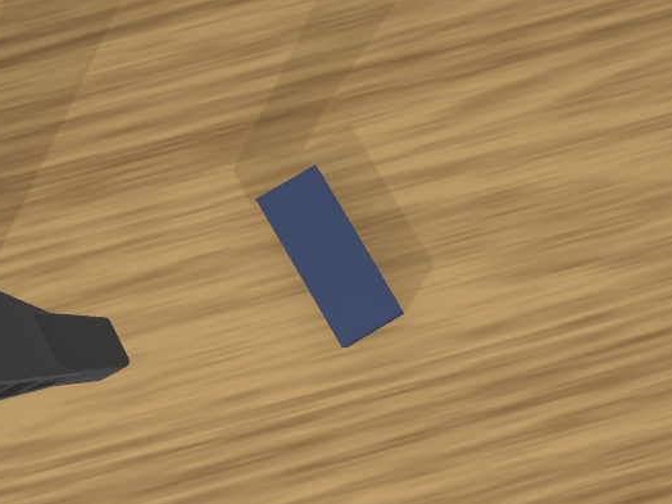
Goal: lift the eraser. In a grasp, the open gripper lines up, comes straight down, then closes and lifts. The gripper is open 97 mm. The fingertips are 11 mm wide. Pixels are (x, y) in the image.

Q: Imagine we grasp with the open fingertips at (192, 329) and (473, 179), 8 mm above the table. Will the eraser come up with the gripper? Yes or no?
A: Yes
